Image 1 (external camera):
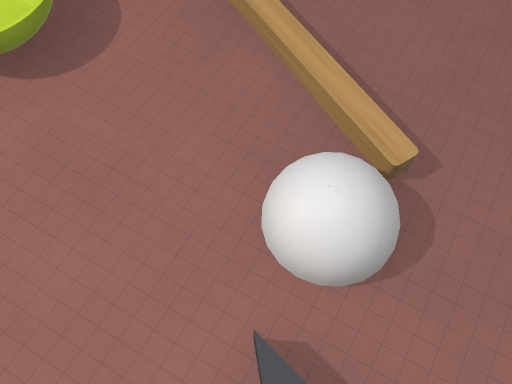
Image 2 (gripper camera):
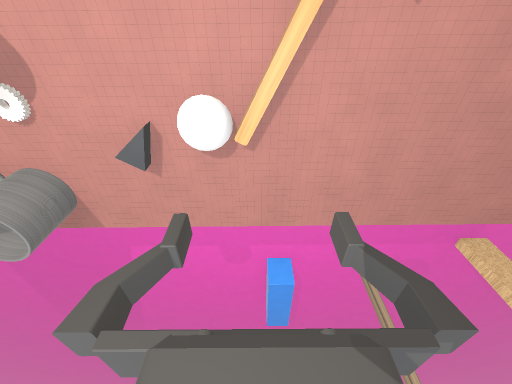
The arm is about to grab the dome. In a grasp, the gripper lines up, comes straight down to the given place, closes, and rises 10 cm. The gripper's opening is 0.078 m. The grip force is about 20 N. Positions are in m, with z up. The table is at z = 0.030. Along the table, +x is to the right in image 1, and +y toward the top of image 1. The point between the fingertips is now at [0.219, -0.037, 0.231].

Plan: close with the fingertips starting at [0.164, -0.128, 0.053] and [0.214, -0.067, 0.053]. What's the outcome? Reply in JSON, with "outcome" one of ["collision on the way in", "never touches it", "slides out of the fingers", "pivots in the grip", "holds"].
{"outcome": "slides out of the fingers"}
